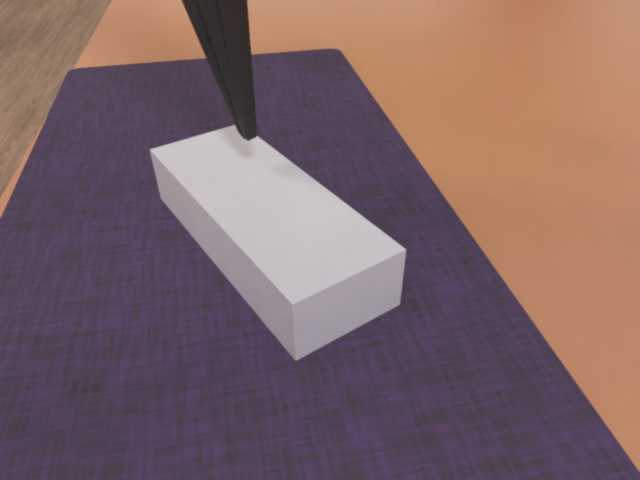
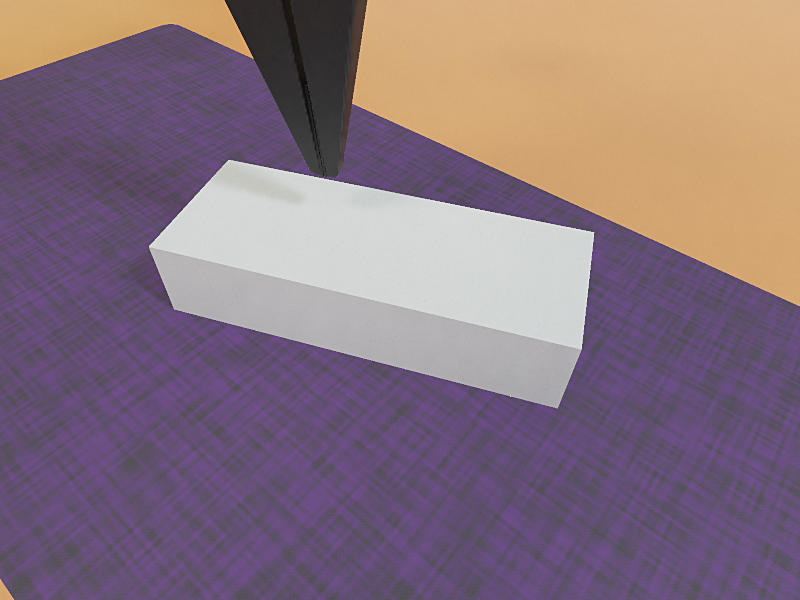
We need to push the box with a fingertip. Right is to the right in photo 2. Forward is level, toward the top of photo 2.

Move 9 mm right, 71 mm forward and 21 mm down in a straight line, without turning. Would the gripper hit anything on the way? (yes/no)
no
